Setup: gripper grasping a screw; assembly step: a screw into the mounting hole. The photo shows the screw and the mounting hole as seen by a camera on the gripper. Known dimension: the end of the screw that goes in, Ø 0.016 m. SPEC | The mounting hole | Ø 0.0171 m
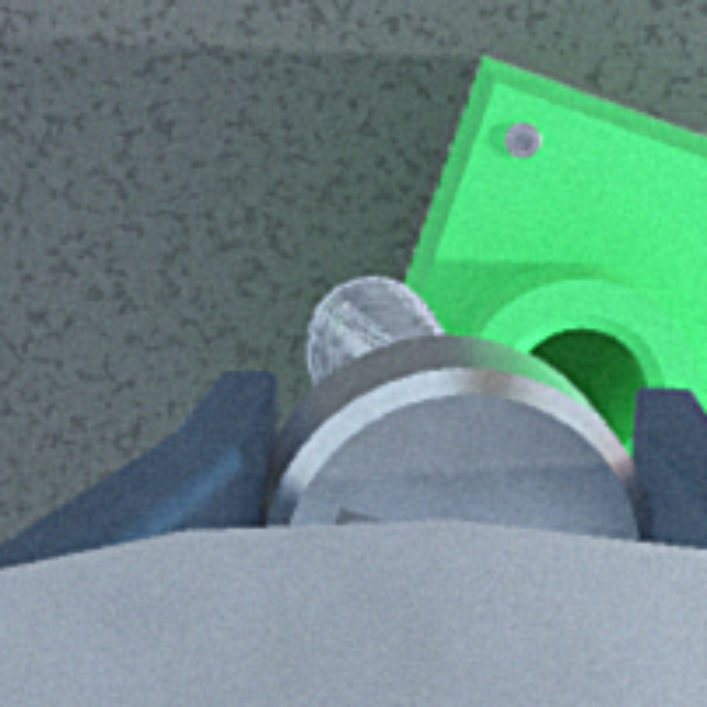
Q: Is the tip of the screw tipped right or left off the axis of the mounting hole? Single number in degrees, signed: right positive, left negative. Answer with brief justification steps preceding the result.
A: Tip at (371, 341)
50 mm back along its center line: (414, 447)
If it were straight, that would be at (355, 444)
The difference has a component of 59.3 px right
At about 10.69 px/mm, that's 59.3 / 10.69 = 5.5 mm
Its tail end leans asin(5.5 / 50) = 6° that way, so its tip points left
=> -6

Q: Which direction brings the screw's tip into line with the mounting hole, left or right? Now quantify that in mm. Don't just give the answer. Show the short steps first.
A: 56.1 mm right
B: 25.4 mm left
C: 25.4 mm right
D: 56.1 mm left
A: Tip at (371, 341), mounting hole at (580, 398)
Gap along the axis ≈ 7.4 mm
Pushed straight in, it lands at (373, 330)
Its miss has a component of 207.1 px left
Scale that way ≈ 8.14 px/mm
Offset = 207.1 / 8.14 = 25.4 mm
=> C

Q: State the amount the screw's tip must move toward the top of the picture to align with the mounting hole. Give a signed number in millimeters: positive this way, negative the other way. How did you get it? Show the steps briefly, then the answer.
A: Tip at (371, 341), mounting hole at (580, 398)
Gap along the axis ≈ 7.4 mm
Pushed straight in, it lands at (373, 330)
Its miss has a component of 69.5 px toward the top of the picture
Scale that way ≈ 8.0 px/mm
Offset = 69.5 / 8.0 = 8.7 mm
=> -8.7
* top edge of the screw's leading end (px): (370, 281)
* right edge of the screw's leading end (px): (432, 340)
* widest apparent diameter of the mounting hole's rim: 138 px
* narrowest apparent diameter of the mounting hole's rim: 133 px
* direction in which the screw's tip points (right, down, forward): [-0.13, -0.28, 0.95]
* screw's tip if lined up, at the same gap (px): (585, 412)
